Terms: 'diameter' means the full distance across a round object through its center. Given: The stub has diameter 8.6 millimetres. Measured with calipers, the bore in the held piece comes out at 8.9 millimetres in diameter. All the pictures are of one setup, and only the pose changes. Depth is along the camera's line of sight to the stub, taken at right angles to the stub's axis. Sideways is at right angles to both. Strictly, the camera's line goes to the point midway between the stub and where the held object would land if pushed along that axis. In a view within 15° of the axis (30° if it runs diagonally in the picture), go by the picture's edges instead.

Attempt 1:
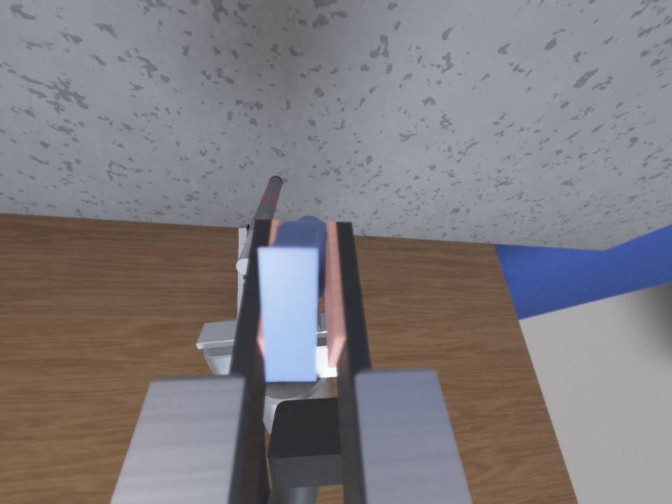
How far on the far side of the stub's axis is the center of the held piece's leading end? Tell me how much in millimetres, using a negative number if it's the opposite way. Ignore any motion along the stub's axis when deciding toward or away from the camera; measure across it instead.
-25.8

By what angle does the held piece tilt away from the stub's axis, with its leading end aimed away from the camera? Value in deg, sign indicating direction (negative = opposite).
+13

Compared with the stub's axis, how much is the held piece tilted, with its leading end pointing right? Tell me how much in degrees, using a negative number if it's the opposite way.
+6

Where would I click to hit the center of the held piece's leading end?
(309, 231)

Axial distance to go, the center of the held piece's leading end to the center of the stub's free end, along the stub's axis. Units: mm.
5.3 mm

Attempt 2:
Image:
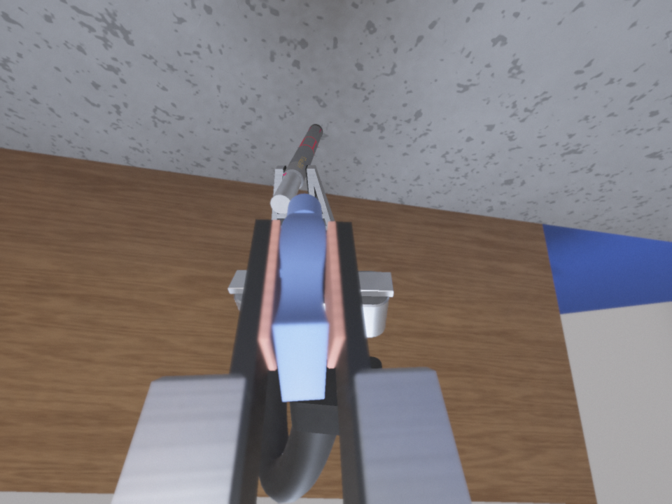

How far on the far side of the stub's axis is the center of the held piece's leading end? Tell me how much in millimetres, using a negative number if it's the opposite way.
-6.8

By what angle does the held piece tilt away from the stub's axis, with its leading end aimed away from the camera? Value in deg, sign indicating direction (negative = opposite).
+4

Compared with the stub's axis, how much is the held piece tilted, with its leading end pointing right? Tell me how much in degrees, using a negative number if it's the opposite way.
-7

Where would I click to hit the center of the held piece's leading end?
(304, 209)

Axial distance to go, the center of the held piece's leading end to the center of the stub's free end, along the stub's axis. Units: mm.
7.8 mm

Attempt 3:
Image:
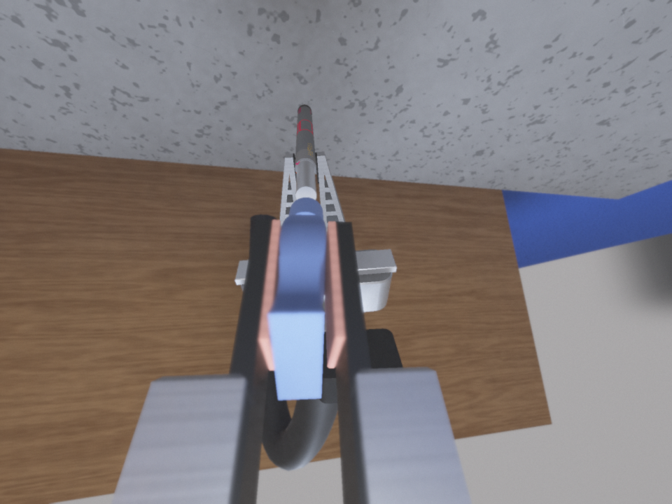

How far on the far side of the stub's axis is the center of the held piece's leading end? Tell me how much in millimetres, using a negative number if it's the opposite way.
0.0

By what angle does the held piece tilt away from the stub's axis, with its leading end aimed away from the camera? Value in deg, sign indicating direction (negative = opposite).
+9

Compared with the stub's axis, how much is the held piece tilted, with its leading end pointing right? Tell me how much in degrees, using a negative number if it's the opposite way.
+2

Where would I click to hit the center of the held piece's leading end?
(306, 212)

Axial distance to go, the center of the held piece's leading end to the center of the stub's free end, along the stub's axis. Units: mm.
12.7 mm
